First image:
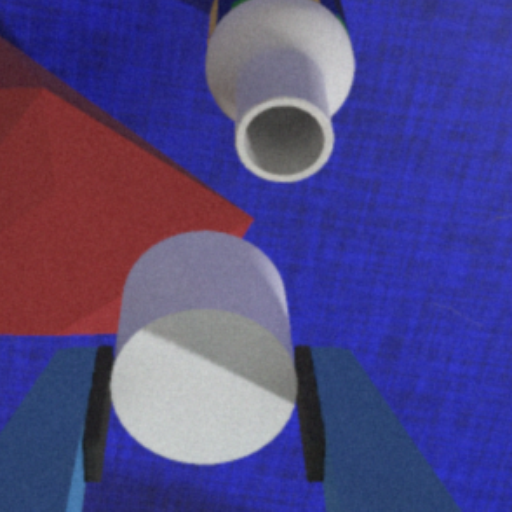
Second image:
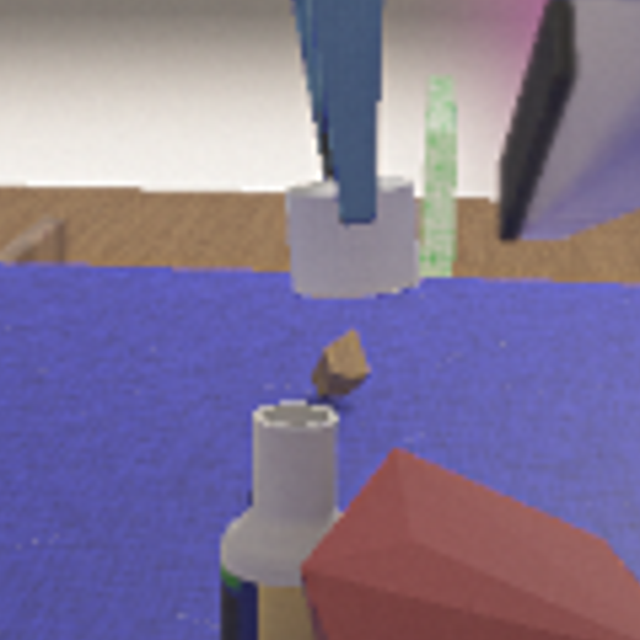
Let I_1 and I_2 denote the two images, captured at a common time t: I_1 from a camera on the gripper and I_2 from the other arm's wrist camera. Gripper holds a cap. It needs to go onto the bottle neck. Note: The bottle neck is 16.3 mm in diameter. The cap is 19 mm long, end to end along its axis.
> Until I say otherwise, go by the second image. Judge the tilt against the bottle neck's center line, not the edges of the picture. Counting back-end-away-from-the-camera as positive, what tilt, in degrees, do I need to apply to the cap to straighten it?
-2.2 degrees
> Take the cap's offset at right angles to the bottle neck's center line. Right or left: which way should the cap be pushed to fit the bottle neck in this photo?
It should be pushed to the left.
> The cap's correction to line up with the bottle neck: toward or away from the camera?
Away
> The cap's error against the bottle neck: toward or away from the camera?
Toward
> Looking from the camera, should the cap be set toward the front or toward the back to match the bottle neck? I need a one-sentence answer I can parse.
It should be set toward the back.
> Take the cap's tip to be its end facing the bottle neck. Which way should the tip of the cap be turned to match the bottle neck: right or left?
Left
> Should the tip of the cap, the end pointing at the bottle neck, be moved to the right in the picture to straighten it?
No
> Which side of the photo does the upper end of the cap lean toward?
The left.
